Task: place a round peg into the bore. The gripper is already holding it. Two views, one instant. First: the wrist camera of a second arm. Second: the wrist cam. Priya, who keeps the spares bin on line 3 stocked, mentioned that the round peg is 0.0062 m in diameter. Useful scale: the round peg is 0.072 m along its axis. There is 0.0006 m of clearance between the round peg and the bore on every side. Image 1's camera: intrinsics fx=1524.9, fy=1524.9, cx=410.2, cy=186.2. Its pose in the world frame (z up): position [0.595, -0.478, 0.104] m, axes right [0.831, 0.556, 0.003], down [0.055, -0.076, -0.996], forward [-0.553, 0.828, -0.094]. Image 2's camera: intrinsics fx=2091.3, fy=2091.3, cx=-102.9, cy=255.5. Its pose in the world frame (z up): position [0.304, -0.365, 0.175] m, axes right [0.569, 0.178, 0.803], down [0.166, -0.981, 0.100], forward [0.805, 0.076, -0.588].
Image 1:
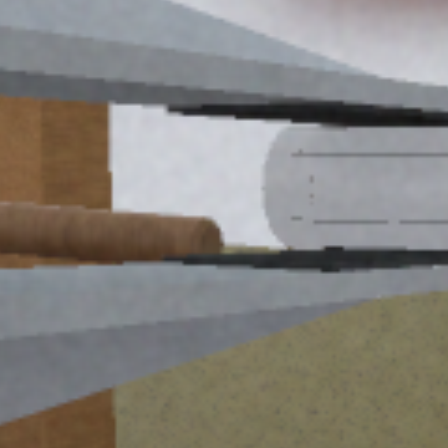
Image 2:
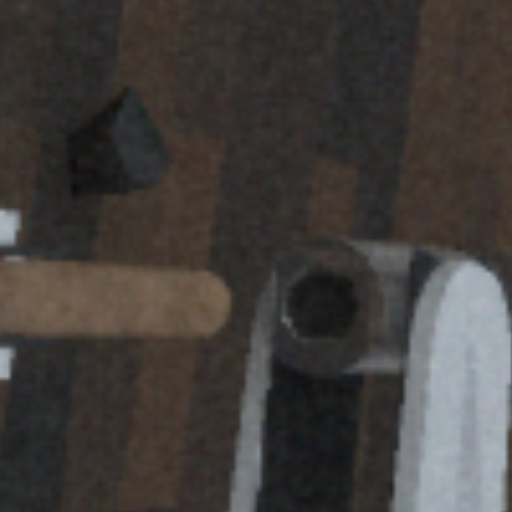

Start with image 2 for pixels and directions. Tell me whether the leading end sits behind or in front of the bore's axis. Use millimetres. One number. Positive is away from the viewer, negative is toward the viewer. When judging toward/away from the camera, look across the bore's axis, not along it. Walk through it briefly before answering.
Image 2: leading end at (204, 303), bore at (319, 306)
Image 1: leading end at (211, 245), bore at (294, 186)
Let g be the gap along the axis, d the offset away from image 2's camera, and s the offset downward in image 2
s ≈ 0.1 mm
In image 2 it looks 10.8 mm out along the axis: 0.45 g + 0.89 d = 10.8
In image 1 it looks 9.2 mm out along the axis: 0.86 g + 0.5 s = 9.2
Solving: g = 10.6 mm, d = 6.8 mm
Answer: +6.8
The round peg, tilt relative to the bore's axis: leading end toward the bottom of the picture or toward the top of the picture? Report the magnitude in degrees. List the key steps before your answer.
Leading end at (204, 303)
30 mm back along its center line: (39, 297)
If it were straight, that would be at (25, 298)
The difference has a component of 1.7 px toward the top of the picture
At about 11.93 px/mm, that's 1.7 / 11.93 = 0.1 mm
Its rear end leans asin(0.1 / 30) = 0° that way
Answer: 0°
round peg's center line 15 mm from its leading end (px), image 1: (104, 236)
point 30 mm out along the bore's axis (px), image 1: (75, 184)
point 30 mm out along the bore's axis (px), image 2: (160, 301)
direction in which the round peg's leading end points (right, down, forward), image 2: [0.58, 0.04, 0.81]
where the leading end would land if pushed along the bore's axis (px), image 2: (257, 305)
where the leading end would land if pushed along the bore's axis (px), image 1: (293, 248)
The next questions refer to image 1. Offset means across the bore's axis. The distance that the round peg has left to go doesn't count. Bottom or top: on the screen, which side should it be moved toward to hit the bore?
top
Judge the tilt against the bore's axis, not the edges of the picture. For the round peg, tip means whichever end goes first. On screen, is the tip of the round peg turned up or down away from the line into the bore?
down
